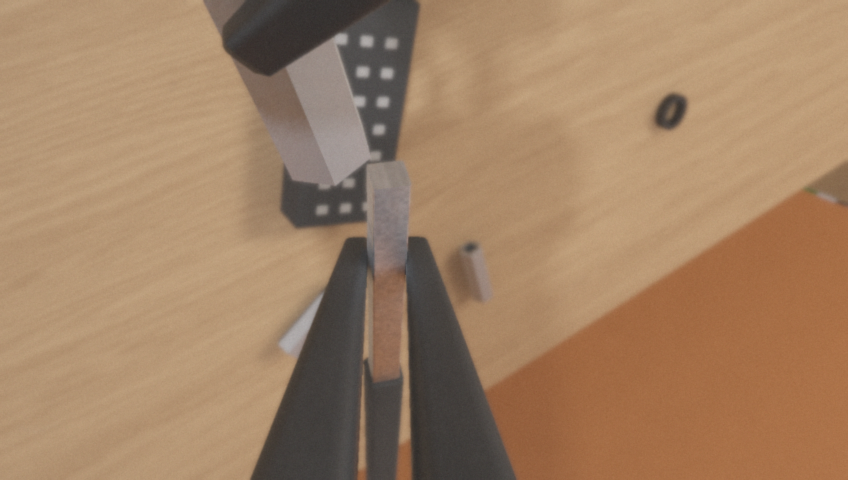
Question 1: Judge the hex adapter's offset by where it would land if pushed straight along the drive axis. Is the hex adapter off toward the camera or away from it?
toward
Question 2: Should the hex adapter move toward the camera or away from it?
away
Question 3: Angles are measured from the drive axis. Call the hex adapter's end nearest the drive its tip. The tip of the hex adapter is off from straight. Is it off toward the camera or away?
away
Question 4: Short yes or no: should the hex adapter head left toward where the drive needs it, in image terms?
No
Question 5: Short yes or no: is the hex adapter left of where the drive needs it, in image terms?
Yes
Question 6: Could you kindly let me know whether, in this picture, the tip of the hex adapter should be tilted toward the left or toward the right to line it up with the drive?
The tip should be tilted toward the left.
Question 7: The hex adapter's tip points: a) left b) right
b
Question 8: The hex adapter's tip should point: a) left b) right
a
